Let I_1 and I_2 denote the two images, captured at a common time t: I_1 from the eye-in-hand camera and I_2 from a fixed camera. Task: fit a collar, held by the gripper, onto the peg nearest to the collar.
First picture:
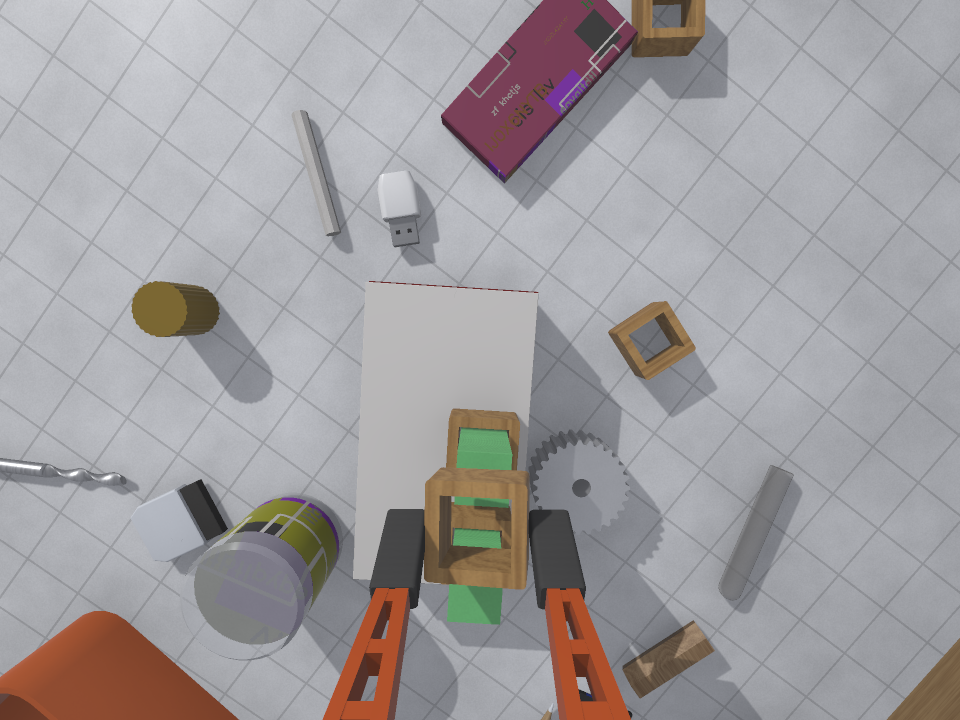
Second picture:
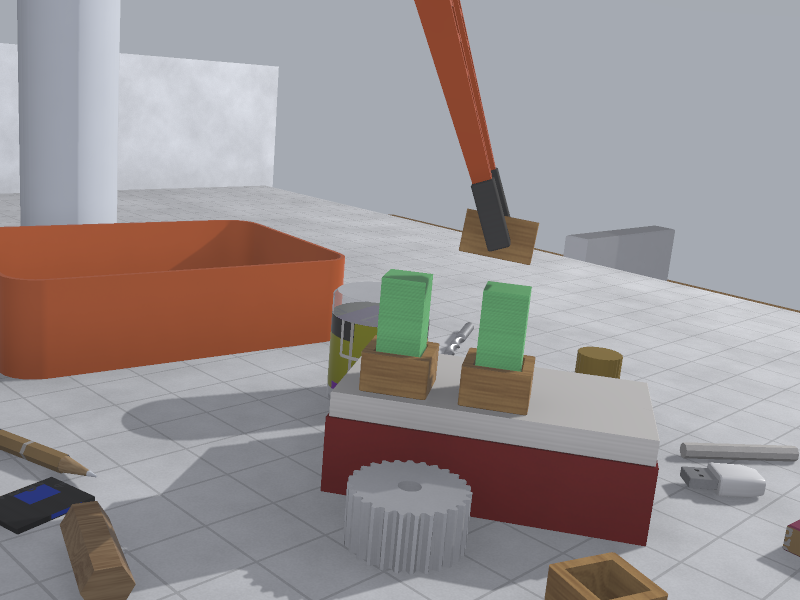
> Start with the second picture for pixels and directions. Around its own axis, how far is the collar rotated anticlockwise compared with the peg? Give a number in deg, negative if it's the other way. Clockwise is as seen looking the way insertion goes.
3
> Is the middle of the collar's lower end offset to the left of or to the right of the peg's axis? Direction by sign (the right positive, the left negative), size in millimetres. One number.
-6.3
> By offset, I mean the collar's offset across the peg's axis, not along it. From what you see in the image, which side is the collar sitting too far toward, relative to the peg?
The left
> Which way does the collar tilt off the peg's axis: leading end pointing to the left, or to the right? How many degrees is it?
5 degrees left
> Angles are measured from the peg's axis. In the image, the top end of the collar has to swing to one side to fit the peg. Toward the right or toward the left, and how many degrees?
Toward the left, 5°
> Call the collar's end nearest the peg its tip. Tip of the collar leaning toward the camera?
Yes
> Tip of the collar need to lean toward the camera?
No
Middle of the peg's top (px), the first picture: [483, 479]
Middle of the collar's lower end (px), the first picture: [483, 514]
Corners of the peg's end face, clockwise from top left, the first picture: [457, 451], [512, 454], [508, 507], [454, 504]
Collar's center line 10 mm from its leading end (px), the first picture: [477, 526]
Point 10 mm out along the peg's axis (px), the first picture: [483, 491]
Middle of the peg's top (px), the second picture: [508, 288]
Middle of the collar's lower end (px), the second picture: [494, 256]
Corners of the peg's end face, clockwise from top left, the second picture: [488, 280], [531, 286], [529, 296], [483, 290]
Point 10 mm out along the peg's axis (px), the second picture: [511, 262]
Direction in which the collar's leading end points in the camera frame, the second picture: [-0.20, 0.97, 0.11]
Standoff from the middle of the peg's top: 11.3 mm
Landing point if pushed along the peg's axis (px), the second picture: [491, 286]
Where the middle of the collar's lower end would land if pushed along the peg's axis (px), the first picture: [482, 499]
